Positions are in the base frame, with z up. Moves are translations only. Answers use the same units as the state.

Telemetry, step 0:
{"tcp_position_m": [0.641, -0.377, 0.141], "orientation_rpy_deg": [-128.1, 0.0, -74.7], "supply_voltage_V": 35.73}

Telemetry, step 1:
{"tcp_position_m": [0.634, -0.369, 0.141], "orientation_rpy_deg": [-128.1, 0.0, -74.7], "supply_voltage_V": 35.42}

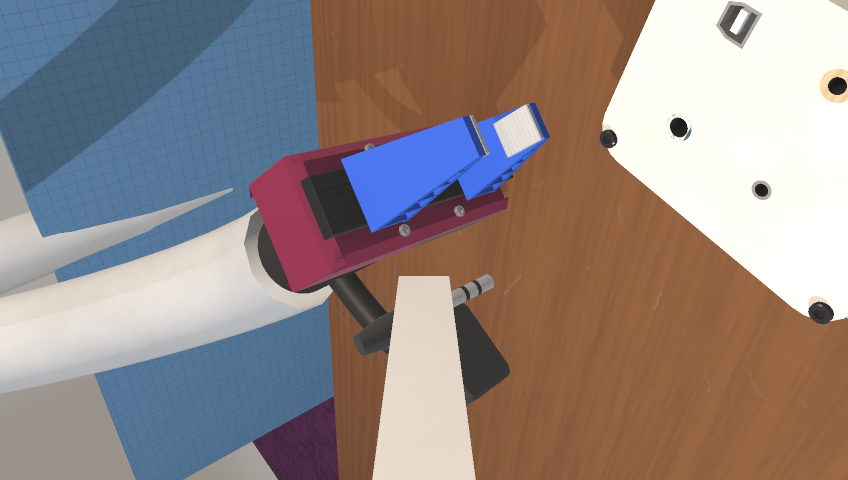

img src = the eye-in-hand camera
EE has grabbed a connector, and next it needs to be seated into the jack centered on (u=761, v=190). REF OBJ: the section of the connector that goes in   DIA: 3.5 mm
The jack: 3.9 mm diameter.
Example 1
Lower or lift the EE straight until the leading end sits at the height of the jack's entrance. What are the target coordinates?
[0.634, -0.369, 0.054]

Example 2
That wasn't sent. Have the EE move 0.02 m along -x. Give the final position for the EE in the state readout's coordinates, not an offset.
[0.614, -0.369, 0.141]

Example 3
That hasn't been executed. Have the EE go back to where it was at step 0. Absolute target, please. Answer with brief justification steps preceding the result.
Now at [0.634, -0.369, 0.141]
Move by [0.007, -0.008, 0.000]
x: 0.634 + 0.007 = 0.641
y: -0.369 - 0.008 = -0.377
z: 0.141 + 0.000 = 0.141
Final answer: [0.641, -0.377, 0.141]

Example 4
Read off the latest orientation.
[-128.1, 0.0, -74.7]
